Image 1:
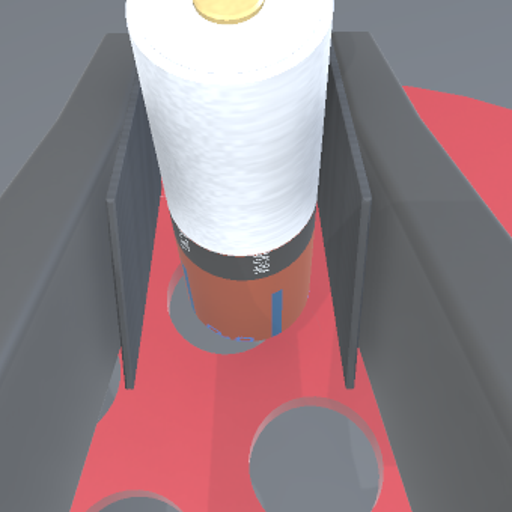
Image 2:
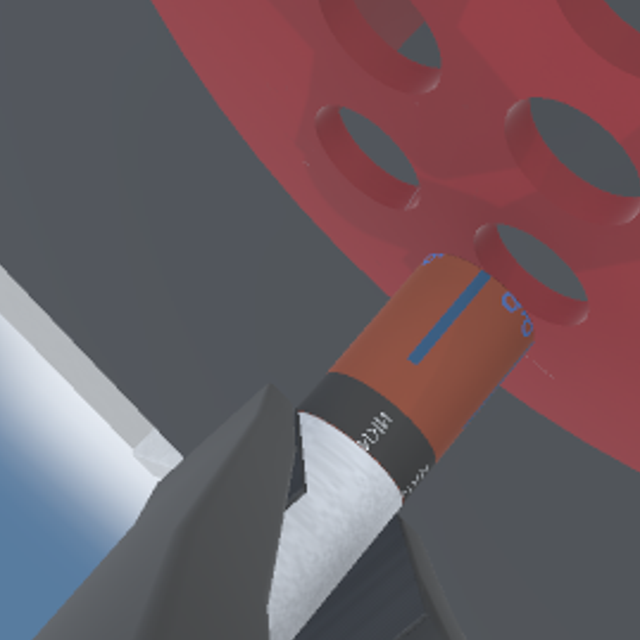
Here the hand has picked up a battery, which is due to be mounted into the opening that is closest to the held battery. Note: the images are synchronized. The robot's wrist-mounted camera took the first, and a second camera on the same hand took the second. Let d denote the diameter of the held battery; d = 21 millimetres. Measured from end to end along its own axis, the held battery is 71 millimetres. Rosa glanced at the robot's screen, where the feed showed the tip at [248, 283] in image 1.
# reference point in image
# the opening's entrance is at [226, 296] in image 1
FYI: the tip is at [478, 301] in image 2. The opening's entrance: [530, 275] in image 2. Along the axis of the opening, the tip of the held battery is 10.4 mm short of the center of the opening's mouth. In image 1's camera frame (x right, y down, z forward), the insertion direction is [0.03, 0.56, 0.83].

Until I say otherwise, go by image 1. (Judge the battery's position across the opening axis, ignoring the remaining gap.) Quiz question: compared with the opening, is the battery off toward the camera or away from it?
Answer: Toward it
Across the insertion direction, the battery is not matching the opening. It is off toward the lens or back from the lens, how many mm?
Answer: Toward the lens, 2 mm.
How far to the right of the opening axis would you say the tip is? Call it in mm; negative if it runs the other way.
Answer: +4
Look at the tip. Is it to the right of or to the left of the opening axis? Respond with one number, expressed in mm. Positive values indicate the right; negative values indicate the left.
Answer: +4
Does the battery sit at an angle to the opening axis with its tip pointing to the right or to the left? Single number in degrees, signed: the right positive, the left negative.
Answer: +1
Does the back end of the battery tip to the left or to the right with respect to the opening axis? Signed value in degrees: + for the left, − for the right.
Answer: +1
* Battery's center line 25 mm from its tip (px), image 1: [243, 213]
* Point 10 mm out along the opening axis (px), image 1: [224, 273]
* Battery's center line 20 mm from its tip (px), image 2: [398, 397]
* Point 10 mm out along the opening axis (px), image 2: [491, 320]
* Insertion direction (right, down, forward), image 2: [0.64, -0.73, 0.25]
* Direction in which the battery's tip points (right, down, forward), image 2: [0.63, -0.74, 0.24]
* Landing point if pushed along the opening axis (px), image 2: [519, 254]
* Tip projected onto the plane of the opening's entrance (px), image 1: [248, 306]
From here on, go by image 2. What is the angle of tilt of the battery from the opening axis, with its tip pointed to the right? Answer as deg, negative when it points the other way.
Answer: -1
